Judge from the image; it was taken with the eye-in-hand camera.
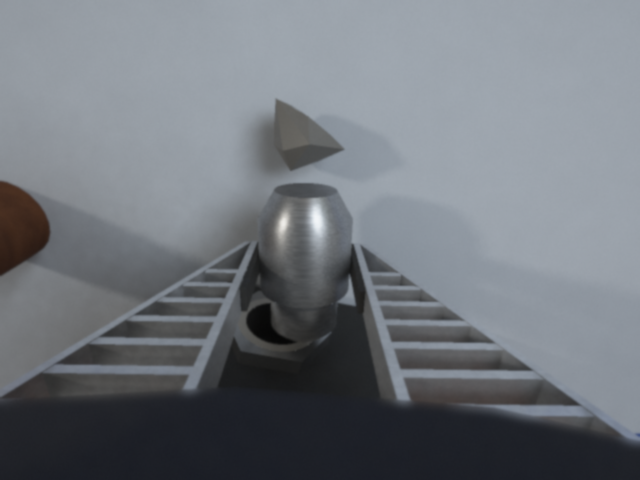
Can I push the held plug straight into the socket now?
Not yet. Swing the held plug's rear end 11 degrees right and 3 degrees to the near side, pivoting on its tip. Shift the held plug 8 mm left and 3 mm to the far side. Then slide it straight in.
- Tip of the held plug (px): (304, 328)
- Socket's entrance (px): (278, 322)
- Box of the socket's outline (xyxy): [245, 302, 309, 345]
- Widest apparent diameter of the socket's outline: 64 px
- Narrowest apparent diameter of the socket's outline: 41 px
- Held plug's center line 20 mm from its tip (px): (304, 264)
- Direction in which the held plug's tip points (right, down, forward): [-0.03, 0.93, 0.37]
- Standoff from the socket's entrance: 3 mm
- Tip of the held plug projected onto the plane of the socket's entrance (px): (302, 335)
